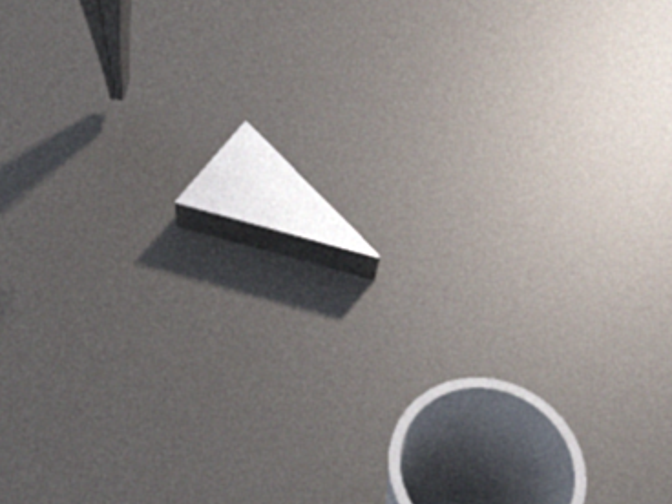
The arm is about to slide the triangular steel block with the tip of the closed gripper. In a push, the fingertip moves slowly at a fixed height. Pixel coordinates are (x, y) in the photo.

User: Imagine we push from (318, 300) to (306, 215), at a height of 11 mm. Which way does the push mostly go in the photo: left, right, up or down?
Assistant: up

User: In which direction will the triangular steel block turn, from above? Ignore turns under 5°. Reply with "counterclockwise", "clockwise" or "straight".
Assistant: counterclockwise
